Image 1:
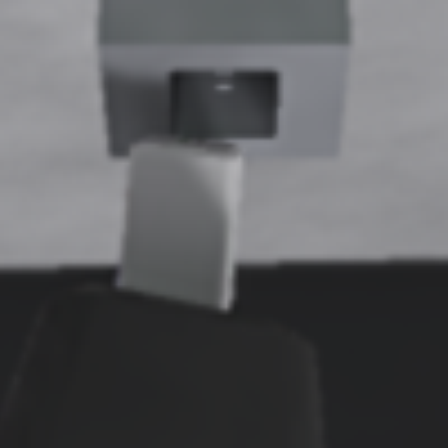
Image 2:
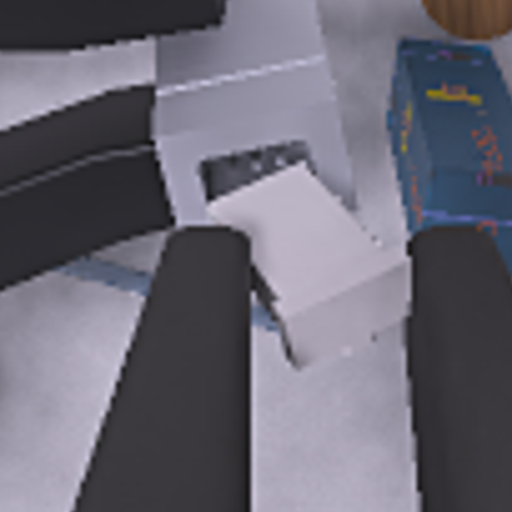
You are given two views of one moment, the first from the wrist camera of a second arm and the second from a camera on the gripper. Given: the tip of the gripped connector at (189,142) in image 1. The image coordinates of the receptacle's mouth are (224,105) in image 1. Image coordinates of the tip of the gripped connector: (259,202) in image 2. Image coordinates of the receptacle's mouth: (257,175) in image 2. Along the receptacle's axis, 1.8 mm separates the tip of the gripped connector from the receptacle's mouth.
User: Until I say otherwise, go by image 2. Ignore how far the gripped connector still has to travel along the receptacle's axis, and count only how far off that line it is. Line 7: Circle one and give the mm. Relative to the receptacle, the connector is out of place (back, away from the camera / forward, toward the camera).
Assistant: Back, away from the camera, 1.5 mm
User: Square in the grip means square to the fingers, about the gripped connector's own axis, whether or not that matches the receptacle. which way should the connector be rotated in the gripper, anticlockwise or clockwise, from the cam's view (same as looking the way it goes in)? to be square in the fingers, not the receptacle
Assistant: clockwise
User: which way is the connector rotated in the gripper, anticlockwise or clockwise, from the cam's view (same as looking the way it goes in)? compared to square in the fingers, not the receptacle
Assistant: anticlockwise
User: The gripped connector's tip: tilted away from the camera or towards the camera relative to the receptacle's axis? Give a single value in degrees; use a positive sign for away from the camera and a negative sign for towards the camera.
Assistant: -3
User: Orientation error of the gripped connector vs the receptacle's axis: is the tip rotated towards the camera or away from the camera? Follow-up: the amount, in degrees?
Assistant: 3 degrees towards
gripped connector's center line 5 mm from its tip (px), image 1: (178,260)
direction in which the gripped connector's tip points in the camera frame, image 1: [0.09, -0.98, 0.19]
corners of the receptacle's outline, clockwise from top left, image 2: (196,161), (307,138), (318,188), (209,211)
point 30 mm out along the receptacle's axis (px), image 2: (279,401)
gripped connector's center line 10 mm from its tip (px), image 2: (311,265)
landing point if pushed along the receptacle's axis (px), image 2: (258,191)
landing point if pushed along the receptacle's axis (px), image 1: (189,102)
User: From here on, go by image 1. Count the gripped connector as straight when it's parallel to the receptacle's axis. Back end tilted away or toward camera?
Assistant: away
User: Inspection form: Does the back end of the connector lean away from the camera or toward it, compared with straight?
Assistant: The back end leans 21° away from the camera.
